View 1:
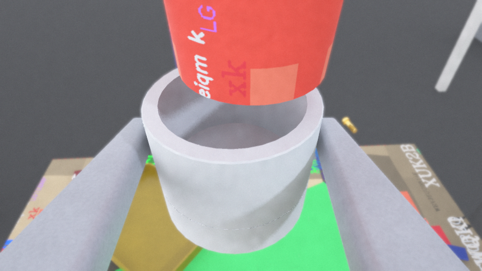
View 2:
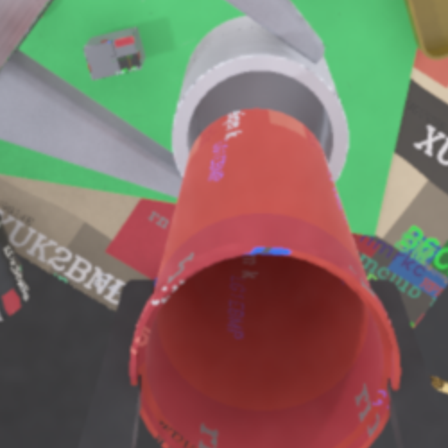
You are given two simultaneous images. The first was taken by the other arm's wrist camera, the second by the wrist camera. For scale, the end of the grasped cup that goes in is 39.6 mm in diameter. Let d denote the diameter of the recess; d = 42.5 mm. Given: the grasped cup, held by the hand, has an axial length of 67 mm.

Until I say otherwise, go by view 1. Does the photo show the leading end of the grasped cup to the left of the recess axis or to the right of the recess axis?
right

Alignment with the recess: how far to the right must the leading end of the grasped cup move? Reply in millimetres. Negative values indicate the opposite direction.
-5.4

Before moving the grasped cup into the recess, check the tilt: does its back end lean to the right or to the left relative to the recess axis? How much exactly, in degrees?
0°

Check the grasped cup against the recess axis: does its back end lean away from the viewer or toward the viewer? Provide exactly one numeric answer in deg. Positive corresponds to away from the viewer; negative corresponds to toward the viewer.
0

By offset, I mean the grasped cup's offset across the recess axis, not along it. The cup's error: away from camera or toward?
Away from the camera.

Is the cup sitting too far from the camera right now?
Yes
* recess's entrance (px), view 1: (232, 97)
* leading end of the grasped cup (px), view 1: (251, 62)
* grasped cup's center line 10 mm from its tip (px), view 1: (252, 26)
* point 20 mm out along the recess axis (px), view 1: (230, 29)
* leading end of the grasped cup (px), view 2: (256, 176)
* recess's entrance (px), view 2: (260, 140)
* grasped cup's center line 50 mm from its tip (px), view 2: (261, 303)
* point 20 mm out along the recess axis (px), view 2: (262, 175)
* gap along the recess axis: 9.7 mm
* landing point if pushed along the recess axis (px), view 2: (256, 159)
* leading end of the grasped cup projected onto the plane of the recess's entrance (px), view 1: (251, 92)

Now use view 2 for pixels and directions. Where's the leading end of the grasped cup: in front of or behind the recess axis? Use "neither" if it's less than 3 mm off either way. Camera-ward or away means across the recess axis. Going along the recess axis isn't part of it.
behind
